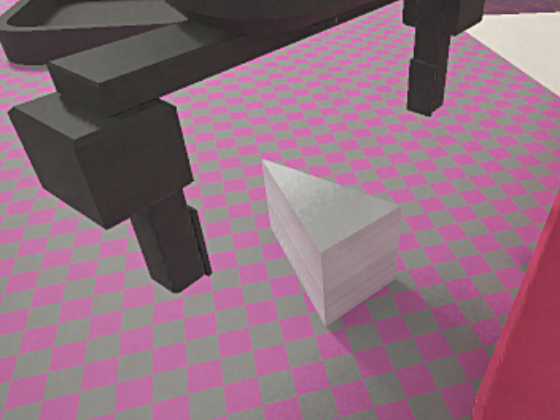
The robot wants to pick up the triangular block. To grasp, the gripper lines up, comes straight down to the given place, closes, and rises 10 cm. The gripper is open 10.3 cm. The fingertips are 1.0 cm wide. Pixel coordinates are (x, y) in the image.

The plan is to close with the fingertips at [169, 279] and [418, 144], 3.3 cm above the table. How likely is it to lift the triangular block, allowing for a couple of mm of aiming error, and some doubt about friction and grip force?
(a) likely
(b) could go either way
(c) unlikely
b
